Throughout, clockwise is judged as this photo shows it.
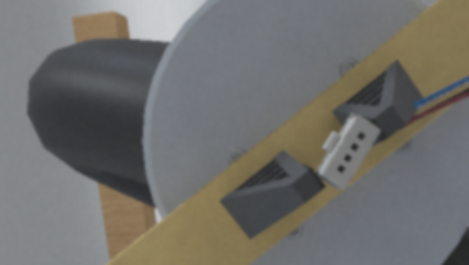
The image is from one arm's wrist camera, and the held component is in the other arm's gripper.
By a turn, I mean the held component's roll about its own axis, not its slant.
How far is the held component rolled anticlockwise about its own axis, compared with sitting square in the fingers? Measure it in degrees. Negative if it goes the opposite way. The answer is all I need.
+20
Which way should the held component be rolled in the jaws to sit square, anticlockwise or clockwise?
clockwise
